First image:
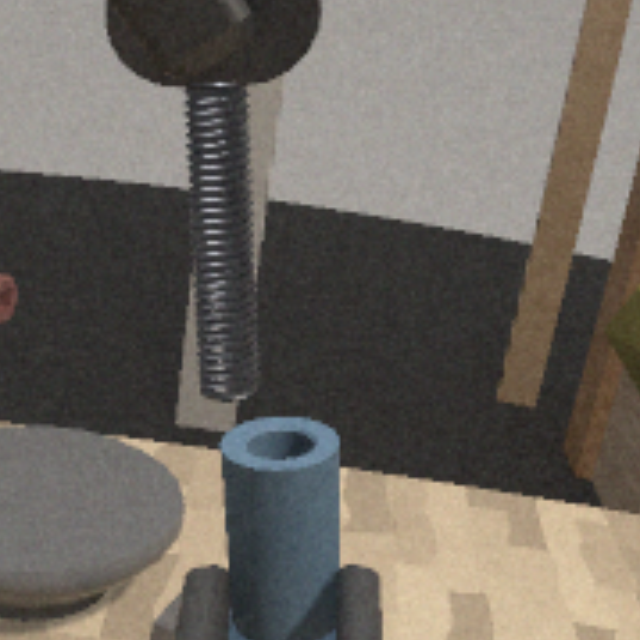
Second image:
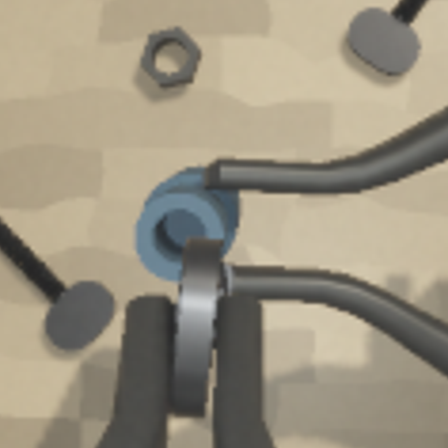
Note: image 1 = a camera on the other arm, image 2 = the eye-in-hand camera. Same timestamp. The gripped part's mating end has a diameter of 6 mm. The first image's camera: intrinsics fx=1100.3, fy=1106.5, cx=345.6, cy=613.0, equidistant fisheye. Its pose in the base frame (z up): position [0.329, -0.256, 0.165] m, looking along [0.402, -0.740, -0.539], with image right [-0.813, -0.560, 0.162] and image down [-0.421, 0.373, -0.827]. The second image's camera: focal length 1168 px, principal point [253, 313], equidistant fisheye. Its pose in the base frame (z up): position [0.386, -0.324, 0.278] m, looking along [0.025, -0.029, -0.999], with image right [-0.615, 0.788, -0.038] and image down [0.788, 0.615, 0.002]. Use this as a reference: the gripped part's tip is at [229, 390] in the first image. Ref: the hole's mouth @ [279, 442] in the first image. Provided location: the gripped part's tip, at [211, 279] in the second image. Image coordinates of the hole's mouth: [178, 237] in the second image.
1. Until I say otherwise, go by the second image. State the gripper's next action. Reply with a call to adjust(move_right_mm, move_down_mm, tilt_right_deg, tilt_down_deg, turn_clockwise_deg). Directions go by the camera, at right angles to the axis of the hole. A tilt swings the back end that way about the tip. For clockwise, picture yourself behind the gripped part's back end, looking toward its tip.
adjust(-4.9, -4.6, 0, 0, 0)
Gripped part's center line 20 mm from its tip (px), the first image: [220, 190]
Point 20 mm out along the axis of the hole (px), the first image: [274, 258]
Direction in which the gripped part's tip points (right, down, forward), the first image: [0.00, 0.81, 0.58]
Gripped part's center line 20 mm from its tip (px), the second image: [204, 302]
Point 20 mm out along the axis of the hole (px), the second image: [167, 254]
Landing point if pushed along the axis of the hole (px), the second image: [214, 271]
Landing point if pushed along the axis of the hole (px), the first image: [234, 465]
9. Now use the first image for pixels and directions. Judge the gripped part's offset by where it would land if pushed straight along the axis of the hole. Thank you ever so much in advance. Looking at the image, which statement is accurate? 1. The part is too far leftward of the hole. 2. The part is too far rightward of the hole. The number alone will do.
1
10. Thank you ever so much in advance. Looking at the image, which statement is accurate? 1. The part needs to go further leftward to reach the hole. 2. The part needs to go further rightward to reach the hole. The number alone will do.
2
